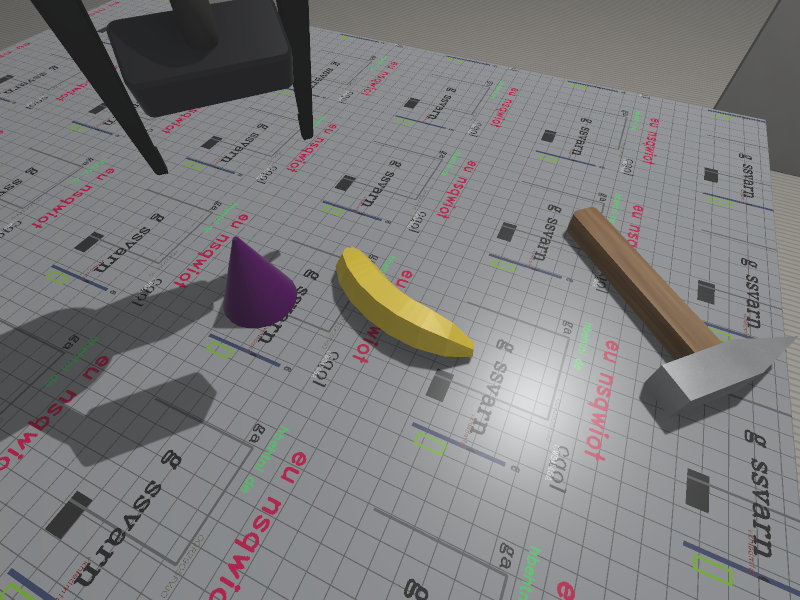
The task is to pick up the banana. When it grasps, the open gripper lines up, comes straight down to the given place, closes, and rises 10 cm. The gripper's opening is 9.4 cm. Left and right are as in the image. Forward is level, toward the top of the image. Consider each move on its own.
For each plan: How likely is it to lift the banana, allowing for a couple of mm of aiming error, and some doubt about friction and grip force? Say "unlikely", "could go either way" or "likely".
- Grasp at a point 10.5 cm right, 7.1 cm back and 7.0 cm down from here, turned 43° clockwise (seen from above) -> unlikely
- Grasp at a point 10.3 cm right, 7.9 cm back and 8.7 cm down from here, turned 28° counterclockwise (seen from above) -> likely
